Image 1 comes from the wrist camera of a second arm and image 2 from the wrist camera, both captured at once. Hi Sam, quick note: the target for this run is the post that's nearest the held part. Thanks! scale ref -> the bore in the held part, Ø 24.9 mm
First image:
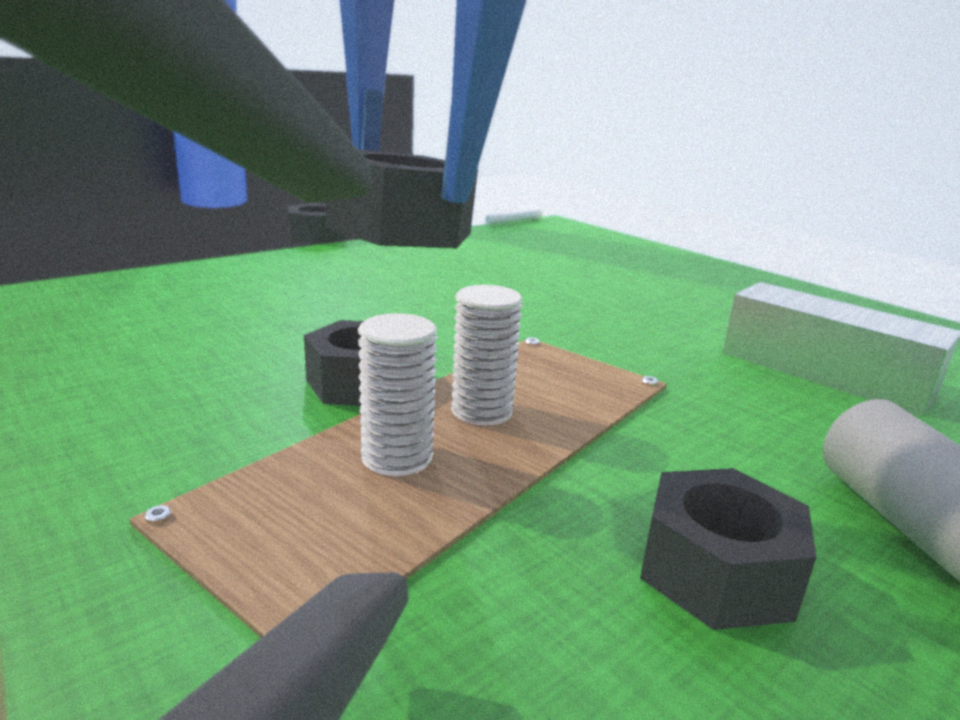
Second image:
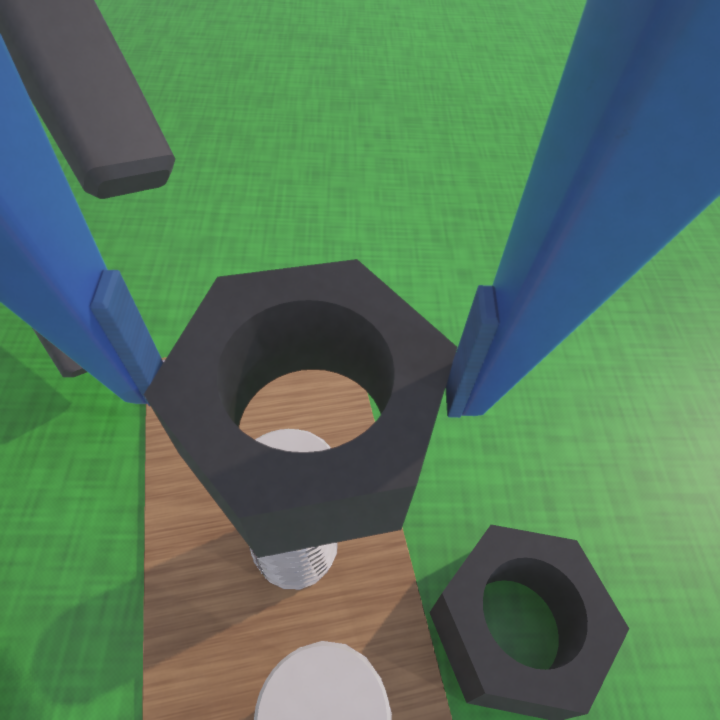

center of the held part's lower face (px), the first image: (400, 231)
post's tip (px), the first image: (398, 326)
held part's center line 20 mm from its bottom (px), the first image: (406, 162)
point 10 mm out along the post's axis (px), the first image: (398, 294)
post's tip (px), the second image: (286, 474)
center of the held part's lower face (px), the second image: (311, 431)
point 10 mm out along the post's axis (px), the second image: (284, 453)
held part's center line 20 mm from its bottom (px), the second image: (306, 371)
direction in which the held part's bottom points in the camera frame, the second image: [-0.04, 0.54, 0.84]
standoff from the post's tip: 27.0 mm
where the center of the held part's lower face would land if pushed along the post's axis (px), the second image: (313, 495)
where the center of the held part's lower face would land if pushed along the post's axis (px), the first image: (400, 317)
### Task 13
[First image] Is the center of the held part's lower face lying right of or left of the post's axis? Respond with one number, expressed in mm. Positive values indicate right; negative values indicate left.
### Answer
0.6
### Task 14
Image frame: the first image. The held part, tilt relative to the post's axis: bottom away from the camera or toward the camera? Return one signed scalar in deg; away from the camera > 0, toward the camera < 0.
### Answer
-1
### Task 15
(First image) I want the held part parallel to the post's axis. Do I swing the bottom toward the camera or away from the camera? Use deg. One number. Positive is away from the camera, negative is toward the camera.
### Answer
1
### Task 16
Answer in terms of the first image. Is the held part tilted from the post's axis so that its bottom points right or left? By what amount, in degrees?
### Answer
left, 4°
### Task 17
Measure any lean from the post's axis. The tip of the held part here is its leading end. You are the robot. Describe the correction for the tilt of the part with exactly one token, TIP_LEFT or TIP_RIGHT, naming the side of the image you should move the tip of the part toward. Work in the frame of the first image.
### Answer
TIP_RIGHT
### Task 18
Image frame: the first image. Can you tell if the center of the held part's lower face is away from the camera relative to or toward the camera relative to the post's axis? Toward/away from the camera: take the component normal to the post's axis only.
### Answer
away
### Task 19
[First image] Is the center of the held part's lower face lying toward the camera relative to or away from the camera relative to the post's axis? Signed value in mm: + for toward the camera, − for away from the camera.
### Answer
-7.4
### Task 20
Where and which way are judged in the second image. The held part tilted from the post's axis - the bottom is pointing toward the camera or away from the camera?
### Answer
away
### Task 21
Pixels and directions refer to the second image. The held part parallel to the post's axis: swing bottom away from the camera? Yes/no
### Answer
no
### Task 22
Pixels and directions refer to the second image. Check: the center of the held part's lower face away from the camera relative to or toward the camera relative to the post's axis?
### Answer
toward
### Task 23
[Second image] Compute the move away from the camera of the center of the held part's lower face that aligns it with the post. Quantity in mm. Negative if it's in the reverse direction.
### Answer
5.3
